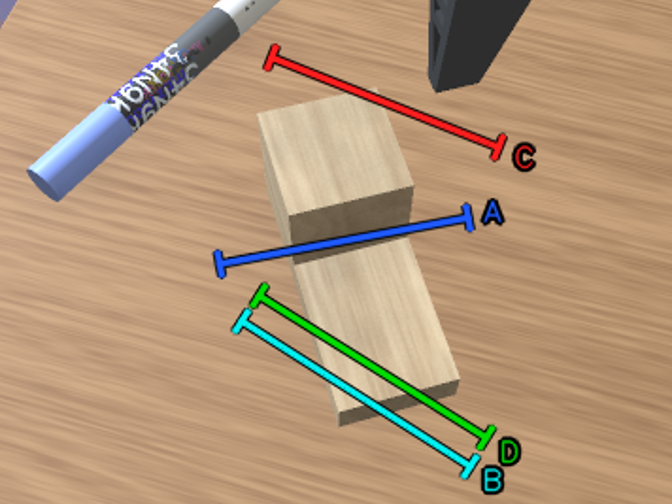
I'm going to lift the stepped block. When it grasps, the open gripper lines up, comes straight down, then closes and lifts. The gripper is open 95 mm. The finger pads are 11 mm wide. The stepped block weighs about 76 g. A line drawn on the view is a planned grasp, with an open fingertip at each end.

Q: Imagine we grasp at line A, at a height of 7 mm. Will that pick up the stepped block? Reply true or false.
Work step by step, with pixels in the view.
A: Open fingertips: [219, 264] and [468, 217]
Way in: clear.
The fingers overlap it by 41 mm from their tips.
Width at the pads: 43 mm
Once gripped, the pads press on it head-on.
Weight: about 76 g
Center of mass: [346, 230], 3 mm horizontally from the middle of where it's gripped
The pads can hold that.
Answer: true
